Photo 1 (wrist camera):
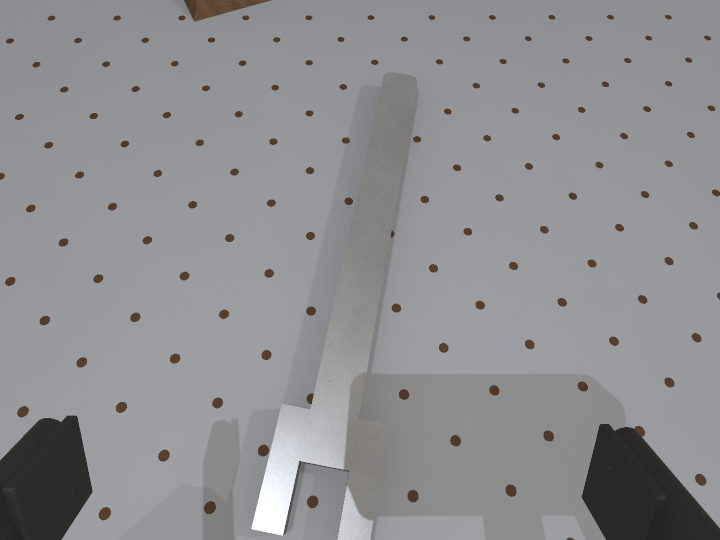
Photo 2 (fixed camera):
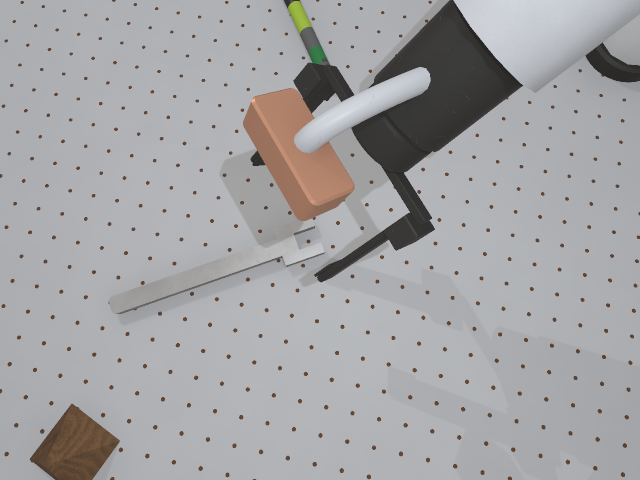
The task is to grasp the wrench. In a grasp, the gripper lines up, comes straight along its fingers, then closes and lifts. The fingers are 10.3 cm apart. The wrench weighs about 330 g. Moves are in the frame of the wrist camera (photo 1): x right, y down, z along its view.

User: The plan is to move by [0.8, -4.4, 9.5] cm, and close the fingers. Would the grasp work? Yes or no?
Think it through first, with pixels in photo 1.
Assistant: Open fingertips: [241, 253] and [496, 260]
Their height above the table: 1.4 cm
Way in: clear.
The fingers overlap it by 0.4 cm from their tips.
Width at the pads: 1.8 cm
Once gripped, the pads press on it about 15° from head-on.
Weight: about 330 g
Center of mass: [361, 281]
The pads can hold that.
Answer: Yes

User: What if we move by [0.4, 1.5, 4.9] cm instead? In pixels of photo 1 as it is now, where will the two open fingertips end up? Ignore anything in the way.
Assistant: [193, 440] and [527, 445]

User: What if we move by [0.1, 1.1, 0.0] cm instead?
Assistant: [90, 509] and [592, 514]

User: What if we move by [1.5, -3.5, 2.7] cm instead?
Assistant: [206, 278] and [598, 288]

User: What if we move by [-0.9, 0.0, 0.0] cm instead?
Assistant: [40, 453] and [544, 460]

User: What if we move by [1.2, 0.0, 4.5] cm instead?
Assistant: [213, 395] and [556, 401]
